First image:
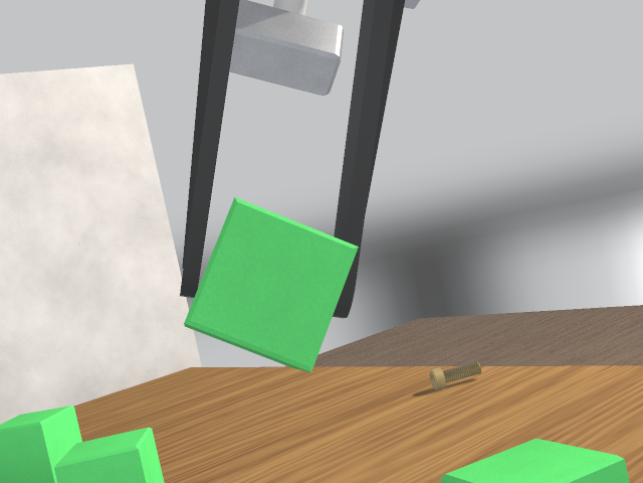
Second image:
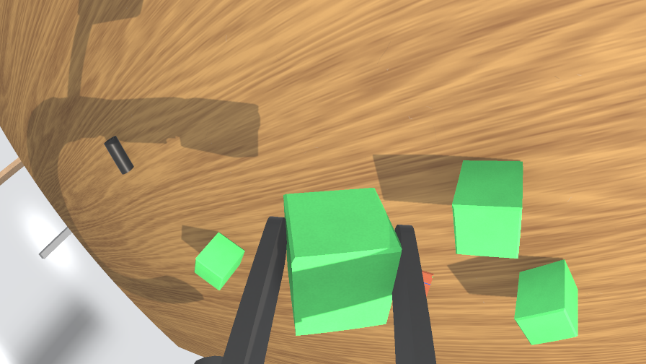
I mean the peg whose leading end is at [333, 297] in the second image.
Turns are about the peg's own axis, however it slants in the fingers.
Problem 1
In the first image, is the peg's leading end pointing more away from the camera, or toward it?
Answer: toward

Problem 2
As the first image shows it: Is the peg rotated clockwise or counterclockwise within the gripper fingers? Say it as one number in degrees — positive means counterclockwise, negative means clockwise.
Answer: -14

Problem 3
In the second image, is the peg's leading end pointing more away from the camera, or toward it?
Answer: away
